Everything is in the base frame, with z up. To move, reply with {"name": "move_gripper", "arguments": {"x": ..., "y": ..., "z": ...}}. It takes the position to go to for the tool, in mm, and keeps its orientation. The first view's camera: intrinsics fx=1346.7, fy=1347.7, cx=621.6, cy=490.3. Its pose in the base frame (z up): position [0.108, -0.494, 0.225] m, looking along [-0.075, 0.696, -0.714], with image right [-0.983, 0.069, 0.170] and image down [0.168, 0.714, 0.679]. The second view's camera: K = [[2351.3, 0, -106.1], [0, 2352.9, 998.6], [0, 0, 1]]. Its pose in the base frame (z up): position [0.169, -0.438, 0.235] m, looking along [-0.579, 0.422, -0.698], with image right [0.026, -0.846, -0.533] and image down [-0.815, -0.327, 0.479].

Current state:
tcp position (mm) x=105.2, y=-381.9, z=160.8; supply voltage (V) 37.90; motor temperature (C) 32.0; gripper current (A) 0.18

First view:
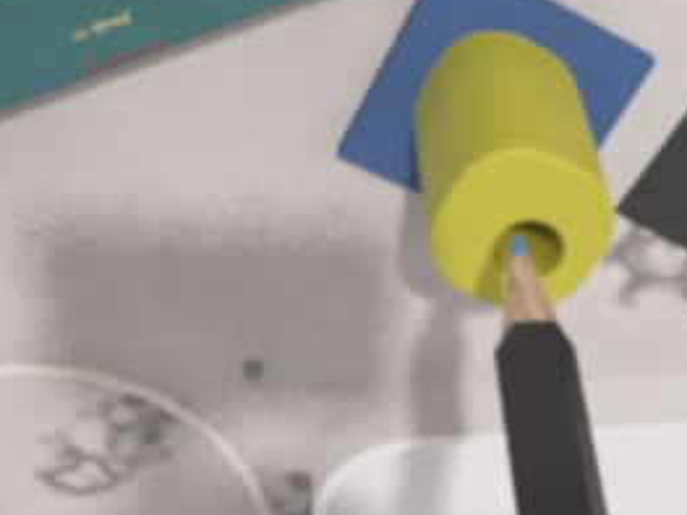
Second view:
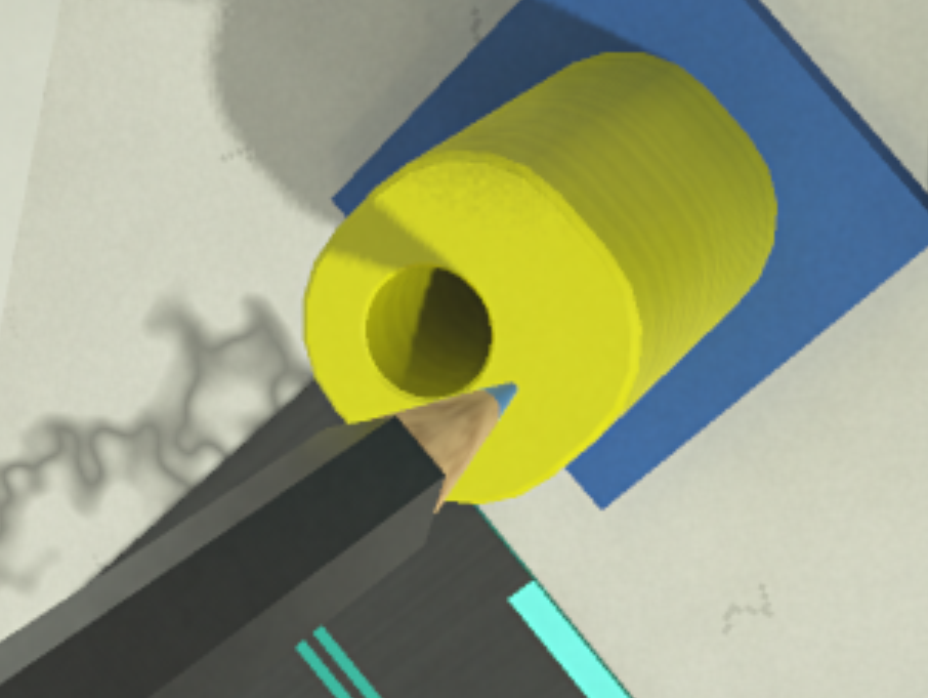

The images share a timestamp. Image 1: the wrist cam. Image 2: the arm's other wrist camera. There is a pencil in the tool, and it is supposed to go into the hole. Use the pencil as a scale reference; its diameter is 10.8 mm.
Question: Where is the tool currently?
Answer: x=105.2, y=-381.9, z=160.8

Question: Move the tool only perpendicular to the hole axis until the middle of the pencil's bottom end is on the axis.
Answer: {"name": "move_gripper", "arguments": {"x": 102.9, "y": -369.7, "z": 160.8}}

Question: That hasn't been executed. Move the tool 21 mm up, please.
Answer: {"name": "move_gripper", "arguments": {"x": 105.2, "y": -381.9, "z": 181.8}}
